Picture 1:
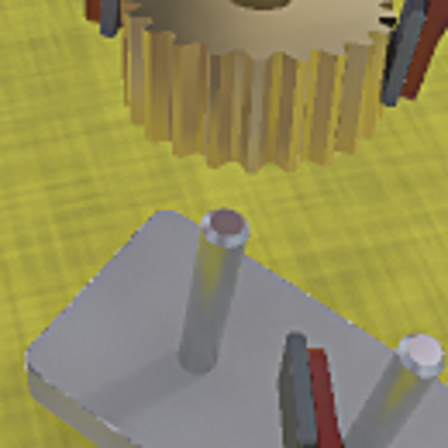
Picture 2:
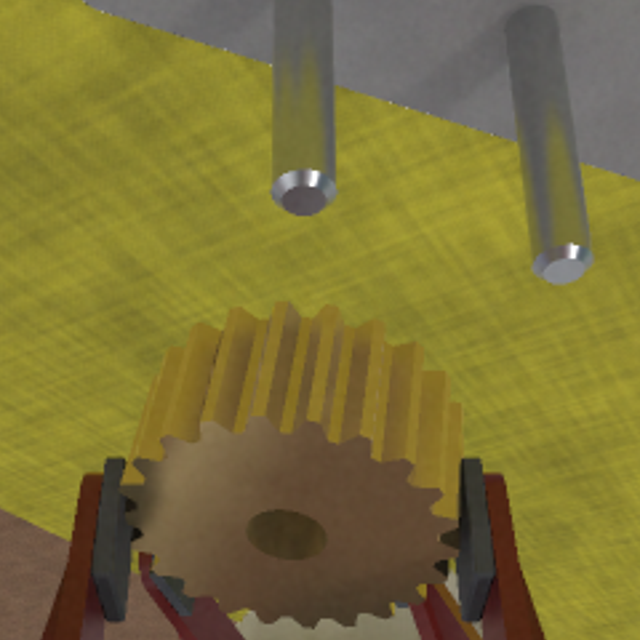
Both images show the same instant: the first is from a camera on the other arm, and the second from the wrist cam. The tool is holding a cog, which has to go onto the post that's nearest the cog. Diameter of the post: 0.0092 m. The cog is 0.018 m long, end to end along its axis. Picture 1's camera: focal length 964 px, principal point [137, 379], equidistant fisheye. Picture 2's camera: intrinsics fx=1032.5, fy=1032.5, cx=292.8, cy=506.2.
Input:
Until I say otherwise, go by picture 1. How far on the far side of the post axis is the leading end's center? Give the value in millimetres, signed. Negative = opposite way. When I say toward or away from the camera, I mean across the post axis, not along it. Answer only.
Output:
-2
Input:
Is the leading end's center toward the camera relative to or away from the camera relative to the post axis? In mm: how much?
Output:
toward, 2 mm
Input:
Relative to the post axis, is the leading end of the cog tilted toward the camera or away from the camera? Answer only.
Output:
toward
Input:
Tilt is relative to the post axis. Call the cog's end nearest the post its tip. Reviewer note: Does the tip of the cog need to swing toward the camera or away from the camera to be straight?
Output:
The tip needs to swing 14.3° away from the camera.
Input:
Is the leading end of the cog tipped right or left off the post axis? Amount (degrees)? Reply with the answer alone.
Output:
right, 7.0 degrees
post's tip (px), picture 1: [226, 222]
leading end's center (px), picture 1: [253, 99]
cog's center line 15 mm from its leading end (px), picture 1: [258, 13]
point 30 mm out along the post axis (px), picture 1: [250, 111]
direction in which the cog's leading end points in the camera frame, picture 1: [0.02, 0.67, 0.74]
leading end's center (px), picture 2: [305, 423]
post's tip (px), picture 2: [304, 201]
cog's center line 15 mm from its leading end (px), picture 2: [289, 516]
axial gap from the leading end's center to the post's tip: 34 mm
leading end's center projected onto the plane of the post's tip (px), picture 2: [304, 208]
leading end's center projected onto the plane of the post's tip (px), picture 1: [225, 229]
